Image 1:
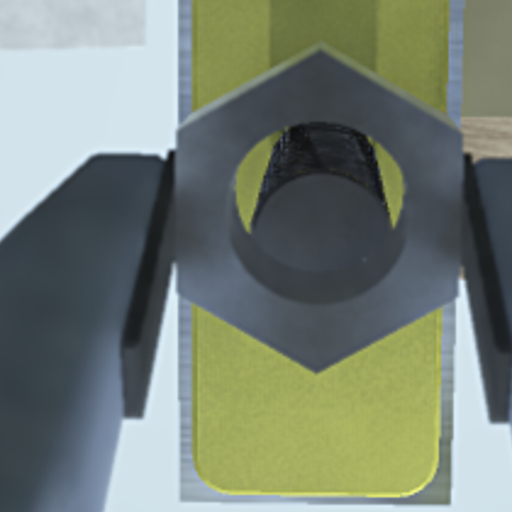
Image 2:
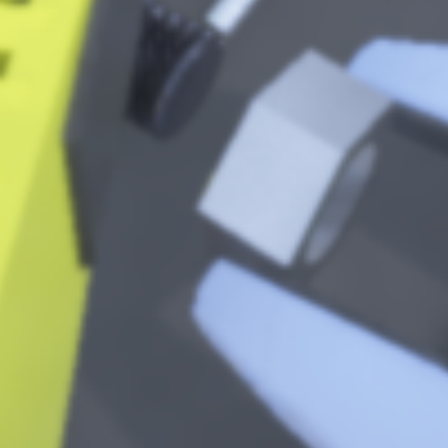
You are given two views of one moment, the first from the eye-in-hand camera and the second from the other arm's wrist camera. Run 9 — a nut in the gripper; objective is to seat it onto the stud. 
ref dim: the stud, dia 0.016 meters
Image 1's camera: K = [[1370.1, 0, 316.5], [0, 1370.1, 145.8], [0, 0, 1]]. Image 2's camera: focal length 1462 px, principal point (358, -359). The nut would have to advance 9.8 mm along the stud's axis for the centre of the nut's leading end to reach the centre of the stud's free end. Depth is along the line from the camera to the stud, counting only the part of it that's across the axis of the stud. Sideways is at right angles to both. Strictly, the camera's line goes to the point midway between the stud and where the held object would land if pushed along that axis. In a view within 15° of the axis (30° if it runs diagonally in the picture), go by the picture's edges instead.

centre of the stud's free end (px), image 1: (321, 240)
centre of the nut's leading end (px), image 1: (319, 189)
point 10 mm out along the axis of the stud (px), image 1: (321, 260)
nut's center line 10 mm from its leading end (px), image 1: (318, 207)
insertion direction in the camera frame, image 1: [0.01, -0.13, 0.99]
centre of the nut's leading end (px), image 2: (256, 149)
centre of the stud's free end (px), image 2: (192, 89)
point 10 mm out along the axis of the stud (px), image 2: (254, 128)
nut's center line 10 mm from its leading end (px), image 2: (318, 188)
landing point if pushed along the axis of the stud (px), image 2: (196, 112)
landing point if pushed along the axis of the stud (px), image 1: (320, 174)
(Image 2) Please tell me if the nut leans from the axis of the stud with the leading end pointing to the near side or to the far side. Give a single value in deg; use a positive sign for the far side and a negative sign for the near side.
0
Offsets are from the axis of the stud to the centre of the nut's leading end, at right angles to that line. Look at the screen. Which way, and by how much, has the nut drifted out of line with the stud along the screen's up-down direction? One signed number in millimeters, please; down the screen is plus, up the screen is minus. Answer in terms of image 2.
+2 mm
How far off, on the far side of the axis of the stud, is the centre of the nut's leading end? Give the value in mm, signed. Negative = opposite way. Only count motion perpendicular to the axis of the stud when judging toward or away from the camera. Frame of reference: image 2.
7
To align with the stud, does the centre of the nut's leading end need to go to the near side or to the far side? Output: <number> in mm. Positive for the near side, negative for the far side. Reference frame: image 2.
7
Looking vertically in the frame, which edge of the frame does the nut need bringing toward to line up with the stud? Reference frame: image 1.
The bottom edge
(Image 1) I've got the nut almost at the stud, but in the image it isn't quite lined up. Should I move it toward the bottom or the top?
bottom
